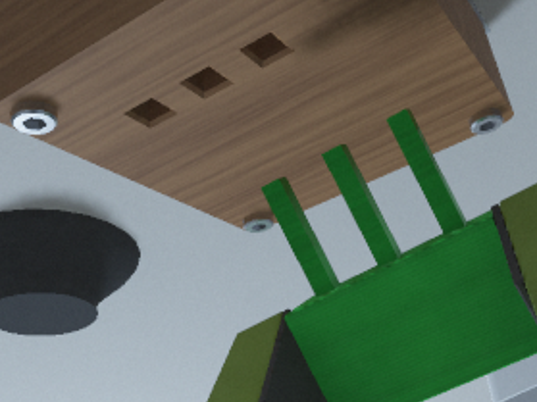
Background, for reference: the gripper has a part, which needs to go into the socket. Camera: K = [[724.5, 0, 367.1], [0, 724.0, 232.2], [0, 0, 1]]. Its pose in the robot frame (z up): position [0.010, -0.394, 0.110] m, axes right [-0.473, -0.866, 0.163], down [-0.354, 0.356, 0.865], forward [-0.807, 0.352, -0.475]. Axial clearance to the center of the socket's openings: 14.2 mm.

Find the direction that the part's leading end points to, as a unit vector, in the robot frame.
[0.54, 0.07, -0.84]

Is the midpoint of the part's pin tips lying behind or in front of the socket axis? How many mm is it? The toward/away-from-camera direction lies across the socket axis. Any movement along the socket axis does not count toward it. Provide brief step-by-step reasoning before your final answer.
Leading end at (333, 149), socket at (207, 83)
Gap along the axis ≈ 14.2 mm
Pushed straight in, it lands at (317, 78)
Its miss has a component of 13.8 px away from the viewer
Scale that way ≈ 3.61 px/mm
Offset = 13.8 / 3.61 = 3.8 mm
Answer: behind, 3.8 mm

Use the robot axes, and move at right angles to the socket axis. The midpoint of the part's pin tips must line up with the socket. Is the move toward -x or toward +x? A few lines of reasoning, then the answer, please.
Move to the right ≈ -18.2 mm, along [-0.48, -0.88, -0.05]
Move away from the viewer ≈ -3.8 mm, along [-0.87, 0.48, -0.09]
x: -18.2 × -0.48 + -3.8 × -0.87 = 12.0 mm
Answer: +x

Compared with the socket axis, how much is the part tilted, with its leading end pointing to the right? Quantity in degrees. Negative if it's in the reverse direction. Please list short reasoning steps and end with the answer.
Leading end at (333, 149)
30 mm back along its center line: (417, 312)
If it were straight, that would be at (373, 322)
The difference has a component of 53.1 px to the right
At about 6.39 px/mm, that's 53.1 / 6.39 = 8.3 mm
Its back end leans asin(8.3 / 30) = 16° that way, so its leading end points to the left
Answer: -16

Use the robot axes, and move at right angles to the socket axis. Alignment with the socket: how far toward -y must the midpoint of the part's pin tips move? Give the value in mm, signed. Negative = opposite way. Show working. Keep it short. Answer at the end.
Move to the right ≈ -18.2 mm, along [-0.48, -0.88, -0.05]
Move away from the viewer ≈ -3.8 mm, along [-0.87, 0.48, -0.09]
y: -18.2 × -0.88 + -3.8 × 0.48 = 14.2 mm
Answer: -14.2

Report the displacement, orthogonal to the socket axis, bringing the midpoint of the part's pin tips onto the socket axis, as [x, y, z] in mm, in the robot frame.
[12.0, 14.1, 1.3]

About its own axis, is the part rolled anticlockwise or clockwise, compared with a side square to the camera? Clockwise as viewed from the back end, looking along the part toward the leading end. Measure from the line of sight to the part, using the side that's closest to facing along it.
anticlockwise

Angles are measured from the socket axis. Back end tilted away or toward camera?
away

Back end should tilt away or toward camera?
toward

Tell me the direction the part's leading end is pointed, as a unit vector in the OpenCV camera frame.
[-0.45, -0.89, -0.01]

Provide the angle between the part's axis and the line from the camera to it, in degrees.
84°

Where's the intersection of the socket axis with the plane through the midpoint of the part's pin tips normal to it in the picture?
(218, 157)
